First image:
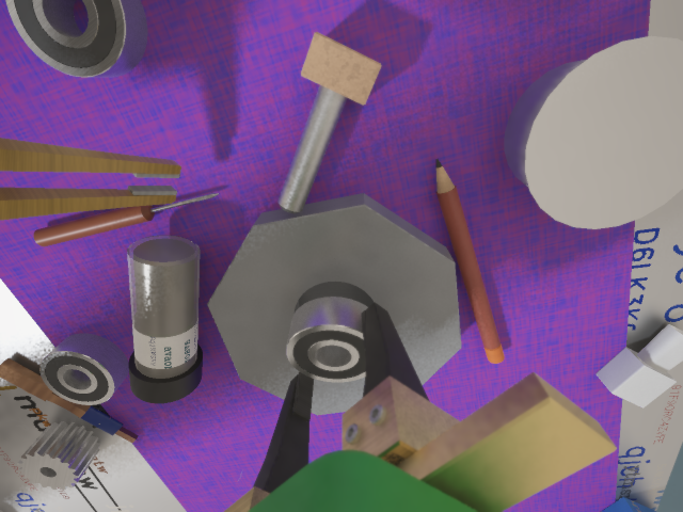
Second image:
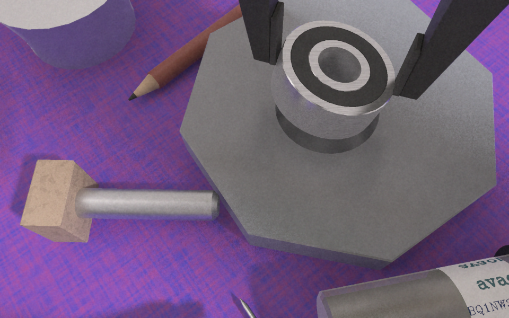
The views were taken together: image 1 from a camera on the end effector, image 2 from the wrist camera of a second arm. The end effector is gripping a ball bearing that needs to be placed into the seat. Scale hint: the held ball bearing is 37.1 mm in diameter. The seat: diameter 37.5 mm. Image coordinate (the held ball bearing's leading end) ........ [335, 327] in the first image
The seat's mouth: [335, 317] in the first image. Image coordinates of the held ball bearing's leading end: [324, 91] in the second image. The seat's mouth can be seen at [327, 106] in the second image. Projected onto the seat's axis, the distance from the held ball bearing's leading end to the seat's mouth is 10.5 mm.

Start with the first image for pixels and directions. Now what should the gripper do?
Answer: Tilt the ball bearing's tail end 13° toward the camera, pivoting on its leading end. Move the ball bearing 2 mm away from the camera. Then guide it straight in.
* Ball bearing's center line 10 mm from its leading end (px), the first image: [334, 347]
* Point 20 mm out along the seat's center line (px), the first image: [333, 347]
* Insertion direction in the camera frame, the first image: [0.03, -0.44, 0.90]
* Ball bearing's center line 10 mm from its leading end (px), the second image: [335, 72]
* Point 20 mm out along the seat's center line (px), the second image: [335, 73]
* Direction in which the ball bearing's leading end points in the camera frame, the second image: [-0.20, 0.46, 0.87]
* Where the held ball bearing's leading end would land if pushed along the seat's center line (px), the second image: [320, 108]
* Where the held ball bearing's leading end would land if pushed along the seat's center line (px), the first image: [336, 313]

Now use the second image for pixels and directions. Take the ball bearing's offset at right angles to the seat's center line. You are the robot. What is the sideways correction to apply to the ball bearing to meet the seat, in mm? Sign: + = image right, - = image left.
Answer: +2 mm

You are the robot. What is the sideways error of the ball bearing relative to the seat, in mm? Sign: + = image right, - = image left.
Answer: -2 mm
